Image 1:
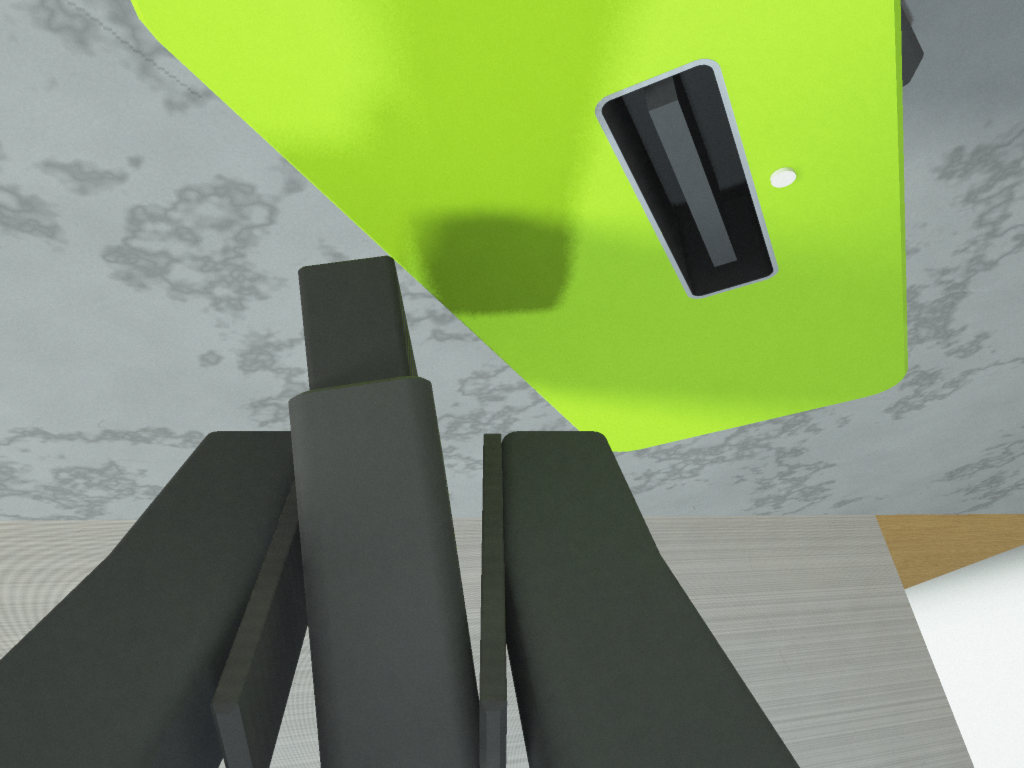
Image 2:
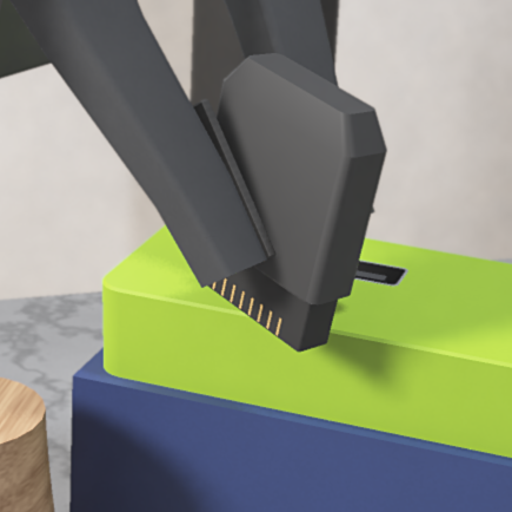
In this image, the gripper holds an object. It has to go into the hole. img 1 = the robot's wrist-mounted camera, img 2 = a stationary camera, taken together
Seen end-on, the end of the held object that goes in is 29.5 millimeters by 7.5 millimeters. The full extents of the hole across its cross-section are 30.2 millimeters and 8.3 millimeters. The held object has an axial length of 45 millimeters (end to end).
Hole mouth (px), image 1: (700, 203)
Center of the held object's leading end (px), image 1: (368, 330)
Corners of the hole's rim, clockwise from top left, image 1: (597, 104), (710, 59), (774, 274), (693, 297)
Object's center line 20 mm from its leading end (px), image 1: (394, 540)
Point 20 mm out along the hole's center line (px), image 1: (749, 413)
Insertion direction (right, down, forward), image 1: [-0.08, -0.89, 0.44]
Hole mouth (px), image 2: (330, 264)
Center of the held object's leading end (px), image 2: (259, 309)
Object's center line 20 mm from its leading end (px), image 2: (281, 213)
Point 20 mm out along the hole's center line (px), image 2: (334, 173)
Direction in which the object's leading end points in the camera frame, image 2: [-0.25, 0.89, 0.39]
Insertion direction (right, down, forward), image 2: [-0.08, 0.92, 0.38]
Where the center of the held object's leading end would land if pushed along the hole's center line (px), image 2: (258, 329)
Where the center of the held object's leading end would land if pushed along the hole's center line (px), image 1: (368, 295)

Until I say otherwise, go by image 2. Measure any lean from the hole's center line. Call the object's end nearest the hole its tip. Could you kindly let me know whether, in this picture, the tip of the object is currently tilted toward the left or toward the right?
The tip is tilted toward the left.

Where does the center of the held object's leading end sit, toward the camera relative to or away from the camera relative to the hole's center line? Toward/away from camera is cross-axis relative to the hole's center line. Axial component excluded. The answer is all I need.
Toward

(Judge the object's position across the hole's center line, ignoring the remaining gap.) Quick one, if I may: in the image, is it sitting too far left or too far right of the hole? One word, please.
left

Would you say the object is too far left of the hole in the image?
Yes

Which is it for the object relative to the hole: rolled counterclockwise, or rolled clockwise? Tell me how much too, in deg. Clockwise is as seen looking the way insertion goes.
Clockwise, 27°

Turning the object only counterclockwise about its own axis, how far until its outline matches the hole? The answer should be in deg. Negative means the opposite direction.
27

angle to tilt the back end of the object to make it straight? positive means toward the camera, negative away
-2°

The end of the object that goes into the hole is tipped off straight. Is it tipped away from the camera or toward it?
away

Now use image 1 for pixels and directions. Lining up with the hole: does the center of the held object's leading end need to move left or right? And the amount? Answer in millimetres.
Right, 31.1 mm

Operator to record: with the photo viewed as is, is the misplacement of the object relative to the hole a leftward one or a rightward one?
Leftward
